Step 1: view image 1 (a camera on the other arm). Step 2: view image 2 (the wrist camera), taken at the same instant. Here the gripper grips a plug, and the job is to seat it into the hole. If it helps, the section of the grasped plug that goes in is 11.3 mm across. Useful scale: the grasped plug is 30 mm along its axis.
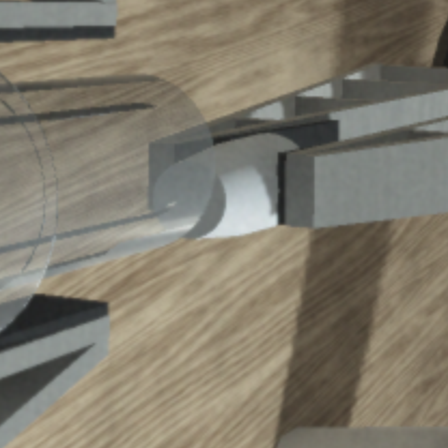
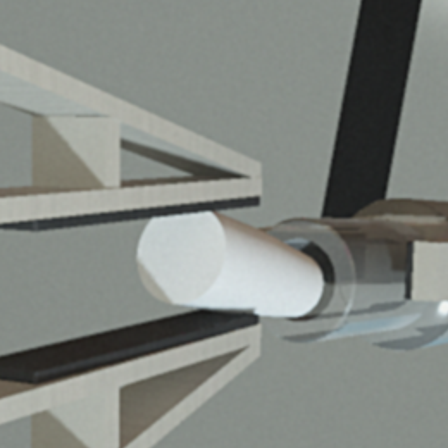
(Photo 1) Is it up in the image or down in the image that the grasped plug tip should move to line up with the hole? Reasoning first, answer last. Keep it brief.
Tip at [189, 200], hole at [139, 160]
Gap along the axis ≈ 10.9 mm
Pushed straight in, it lands at [138, 211]
Its miss has a component of 49.3 px down in the image
Scale that way ≈ 9.56 px/mm
Offset = 49.3 / 9.56 = 5.2 mm
So: Up

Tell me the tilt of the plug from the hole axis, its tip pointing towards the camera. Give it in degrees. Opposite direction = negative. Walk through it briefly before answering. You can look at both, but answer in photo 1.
Tip at [189, 200]
20 mm back along its center line: [244, 185]
If it were straight, that would be at [268, 182]
The difference has a component of 23.5 px farther from the camera
At about 7.25 px/mm, that's 23.5 / 7.25 = 3.2 mm
Its back end leans asin(3.2 / 20) = 9° that way, so its tip points closer to the camera
So: 9

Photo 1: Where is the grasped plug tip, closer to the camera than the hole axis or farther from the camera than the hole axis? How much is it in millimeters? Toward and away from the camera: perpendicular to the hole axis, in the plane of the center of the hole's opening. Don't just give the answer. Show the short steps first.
Photo 1: tip at [189, 200], hole at [139, 160]
Photo 2: tip at [294, 284], hole at [298, 280]
Let g be the gap along the axis, d the offset away from photo 1's camera, and s the offset downward in photo 1
s ≈ 5.2 mm
In photo 1 it looks 4.7 mm out along the axis: 0.52 g - 0.85 d + 0.03 s = 4.7
In photo 2 it looks 0.6 mm across the axis (down is positive): -0.94 d + 0.35 s = 0.6
Solving: g = 10.9 mm, d = 1.3 mm
So: Farther, 1.3 mm
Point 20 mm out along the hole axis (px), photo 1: [228, 145]
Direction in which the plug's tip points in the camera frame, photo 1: [-0.28, -0.03, -0.96]
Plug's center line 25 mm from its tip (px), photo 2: [201, 258]
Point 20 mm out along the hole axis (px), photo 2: [225, 284]
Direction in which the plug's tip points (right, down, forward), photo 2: [0.38, 0.22, 0.90]
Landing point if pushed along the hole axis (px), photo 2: [330, 282]

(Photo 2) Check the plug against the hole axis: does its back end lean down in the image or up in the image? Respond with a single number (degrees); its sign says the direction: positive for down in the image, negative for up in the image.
-9

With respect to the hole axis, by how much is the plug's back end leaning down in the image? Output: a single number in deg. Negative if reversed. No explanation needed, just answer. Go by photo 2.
-9
